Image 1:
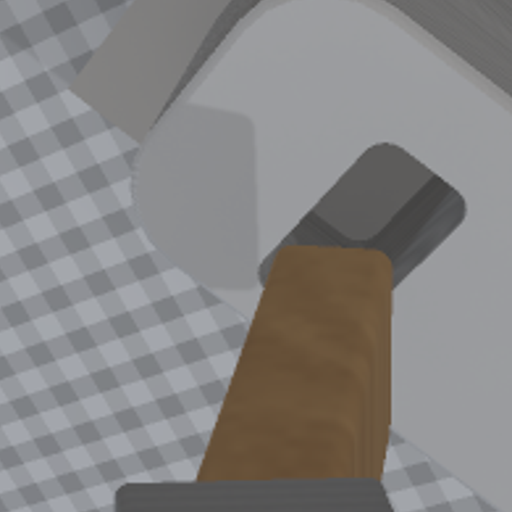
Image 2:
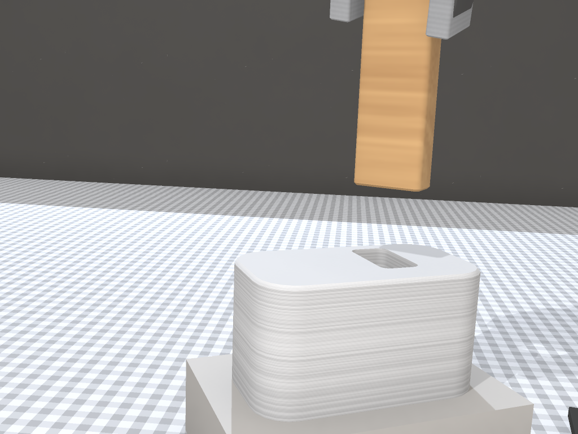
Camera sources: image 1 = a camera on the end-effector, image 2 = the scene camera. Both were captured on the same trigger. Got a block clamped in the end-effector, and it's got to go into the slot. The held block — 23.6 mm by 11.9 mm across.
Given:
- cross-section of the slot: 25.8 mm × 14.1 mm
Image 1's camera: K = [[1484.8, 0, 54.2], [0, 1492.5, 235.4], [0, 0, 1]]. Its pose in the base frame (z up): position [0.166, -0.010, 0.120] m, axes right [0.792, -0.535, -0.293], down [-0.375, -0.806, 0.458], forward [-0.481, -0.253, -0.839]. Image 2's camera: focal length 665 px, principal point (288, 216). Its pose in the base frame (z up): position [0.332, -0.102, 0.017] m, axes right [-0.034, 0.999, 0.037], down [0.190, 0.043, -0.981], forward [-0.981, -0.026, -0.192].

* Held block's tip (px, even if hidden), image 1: (334, 343)
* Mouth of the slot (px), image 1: (358, 243)
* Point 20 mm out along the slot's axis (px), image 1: (336, 328)
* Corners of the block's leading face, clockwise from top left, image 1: (282, 247), (385, 253), (384, 435), (287, 426)
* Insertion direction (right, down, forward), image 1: [0.29, -0.46, 0.84]
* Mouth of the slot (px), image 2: (383, 257)
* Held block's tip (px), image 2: (391, 186)
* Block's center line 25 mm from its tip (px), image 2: (396, 111)
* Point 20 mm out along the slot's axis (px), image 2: (387, 200)
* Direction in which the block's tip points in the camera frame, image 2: [-0.04, 0.98, 0.19]
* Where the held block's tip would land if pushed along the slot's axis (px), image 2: (386, 258)
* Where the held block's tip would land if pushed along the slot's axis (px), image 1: (362, 234)
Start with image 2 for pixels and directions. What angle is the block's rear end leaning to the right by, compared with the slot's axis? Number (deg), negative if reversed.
0
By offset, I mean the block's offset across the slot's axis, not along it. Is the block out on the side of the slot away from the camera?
No
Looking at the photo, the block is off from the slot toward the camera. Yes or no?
Yes
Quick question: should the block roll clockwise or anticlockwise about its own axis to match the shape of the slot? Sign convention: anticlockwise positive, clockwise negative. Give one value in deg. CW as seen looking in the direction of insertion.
-39
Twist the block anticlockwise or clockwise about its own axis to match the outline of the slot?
Clockwise
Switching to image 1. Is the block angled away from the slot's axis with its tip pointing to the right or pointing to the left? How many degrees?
0 degrees
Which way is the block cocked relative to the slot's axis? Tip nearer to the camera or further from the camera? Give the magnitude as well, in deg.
0 degrees
